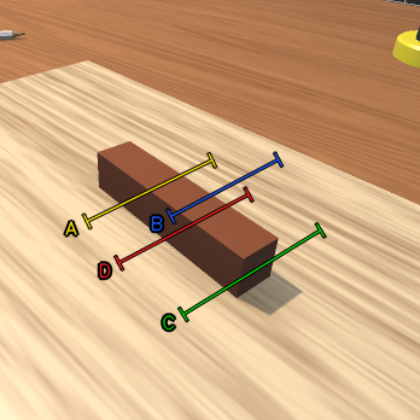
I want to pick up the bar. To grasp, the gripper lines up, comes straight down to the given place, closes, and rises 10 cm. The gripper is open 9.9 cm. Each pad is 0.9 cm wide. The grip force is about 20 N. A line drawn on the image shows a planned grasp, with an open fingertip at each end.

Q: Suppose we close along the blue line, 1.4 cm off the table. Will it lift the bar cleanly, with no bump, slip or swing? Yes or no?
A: No
